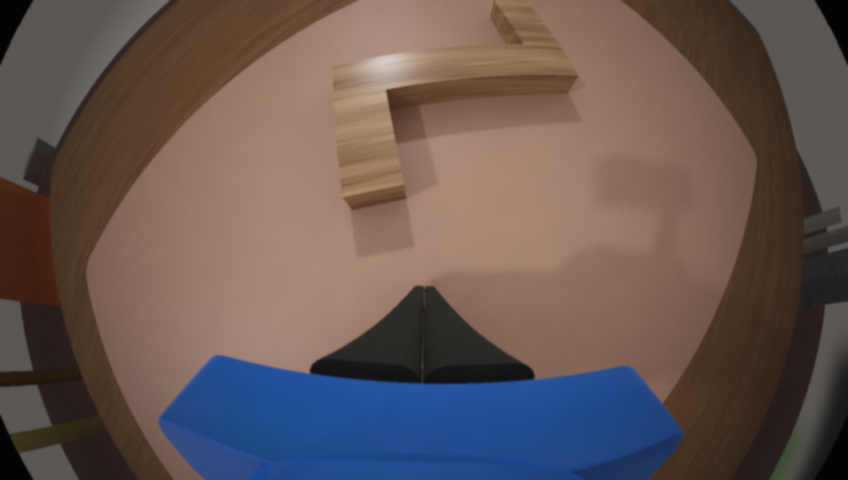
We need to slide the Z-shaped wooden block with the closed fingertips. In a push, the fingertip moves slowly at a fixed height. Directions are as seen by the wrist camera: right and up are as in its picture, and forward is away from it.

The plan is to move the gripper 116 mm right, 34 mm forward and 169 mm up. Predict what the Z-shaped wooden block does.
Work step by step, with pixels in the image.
The push goes from (424, 299) to (576, 53).
In the image, it goes mostly up.
The center of mass is at (460, 72). Projected to the push's height, it's at (459, 77).
The push's line passes right of the center of mass.
Pushing up, right of the center of mass, turns it counterclockwise.
Answer: It slides, and turns counterclockwise by about 10° (seen from above).

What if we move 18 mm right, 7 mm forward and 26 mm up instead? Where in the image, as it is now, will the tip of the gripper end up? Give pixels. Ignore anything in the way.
(461, 242)

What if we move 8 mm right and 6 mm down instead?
(441, 312)
